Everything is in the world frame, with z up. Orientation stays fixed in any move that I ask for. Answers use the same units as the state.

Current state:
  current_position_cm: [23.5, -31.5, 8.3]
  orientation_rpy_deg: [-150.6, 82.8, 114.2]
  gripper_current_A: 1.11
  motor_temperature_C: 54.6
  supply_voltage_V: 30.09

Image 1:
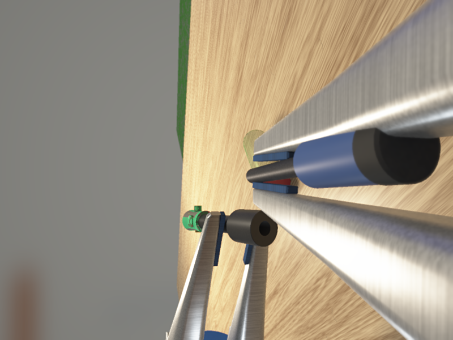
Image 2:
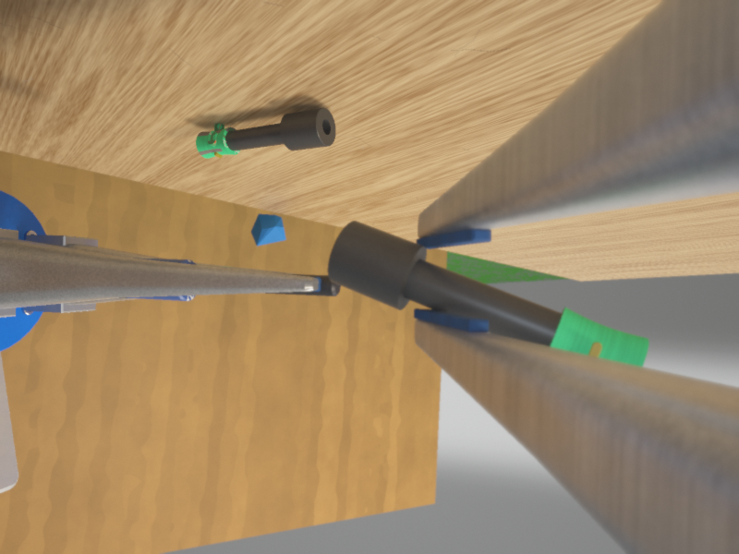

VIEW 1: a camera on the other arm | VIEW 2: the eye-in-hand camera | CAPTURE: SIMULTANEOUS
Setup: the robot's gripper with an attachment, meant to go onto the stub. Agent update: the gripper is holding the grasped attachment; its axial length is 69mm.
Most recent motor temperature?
54.6 C
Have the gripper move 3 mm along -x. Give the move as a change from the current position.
[-0.3, 0.0, 0.0]
